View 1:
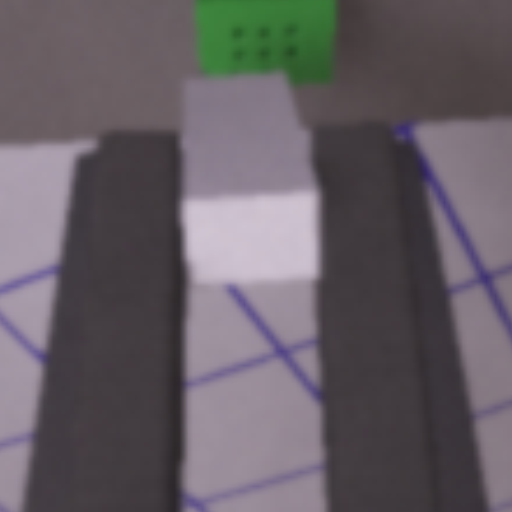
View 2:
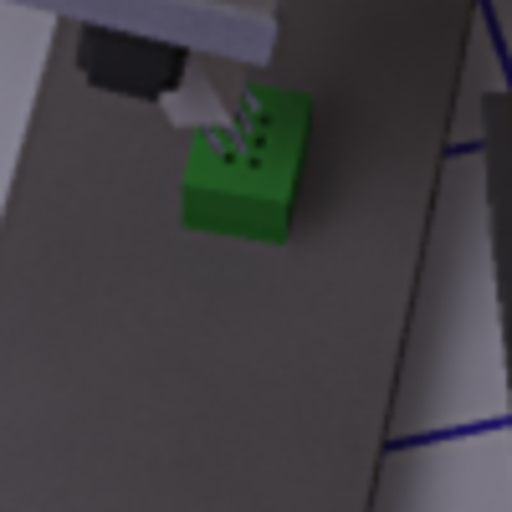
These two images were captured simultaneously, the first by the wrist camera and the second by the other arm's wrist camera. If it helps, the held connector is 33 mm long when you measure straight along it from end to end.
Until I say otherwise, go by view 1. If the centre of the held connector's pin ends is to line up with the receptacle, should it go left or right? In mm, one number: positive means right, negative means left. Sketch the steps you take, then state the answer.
Tip at (232, 86), receptacle at (266, 43)
Gap along the axis ≈ 7.0 mm
Pushed straight in, it lands at (229, 41)
Its miss has a component of 36.6 px left
Scale that way ≈ 10.37 px/mm
Offset = 36.6 / 10.37 = 3.5 mm
Final answer: 3.5

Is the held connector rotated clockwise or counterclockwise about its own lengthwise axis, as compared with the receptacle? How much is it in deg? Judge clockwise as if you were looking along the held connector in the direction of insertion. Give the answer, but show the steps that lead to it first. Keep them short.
Across its tip, its midline runs from (201, 88) to (263, 84)
Matched to the receptacle, that would run from (201, 88) to (263, 84)
So it's rolled about 0°
Final answer: 0 degrees

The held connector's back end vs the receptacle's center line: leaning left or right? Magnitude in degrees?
Right, 2 degrees

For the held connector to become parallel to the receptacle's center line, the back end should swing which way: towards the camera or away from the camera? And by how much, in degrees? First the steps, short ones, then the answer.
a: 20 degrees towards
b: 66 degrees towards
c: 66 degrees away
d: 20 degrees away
If it were straight, the held connector would be seen about 38° from end-on
It's seen about 18° from end-on
Its back end leans 38 - 18 = 20° towards the camera, so its tip points away from the camera
Final answer: d

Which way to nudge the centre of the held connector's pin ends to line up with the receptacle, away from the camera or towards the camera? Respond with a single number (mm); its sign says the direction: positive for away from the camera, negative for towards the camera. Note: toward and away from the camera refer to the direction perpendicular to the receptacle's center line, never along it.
0.7

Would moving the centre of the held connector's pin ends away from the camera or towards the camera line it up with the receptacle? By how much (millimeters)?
Away, 0.7 mm
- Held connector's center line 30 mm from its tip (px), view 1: (250, 221)
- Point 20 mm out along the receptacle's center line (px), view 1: (282, 186)
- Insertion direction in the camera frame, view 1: [0.03, -0.65, 0.76]
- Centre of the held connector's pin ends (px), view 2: (236, 129)
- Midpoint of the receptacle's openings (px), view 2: (248, 138)
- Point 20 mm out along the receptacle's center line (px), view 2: (250, 24)
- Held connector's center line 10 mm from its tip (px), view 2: (201, 68)
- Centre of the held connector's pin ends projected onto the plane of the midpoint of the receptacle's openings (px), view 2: (235, 167)
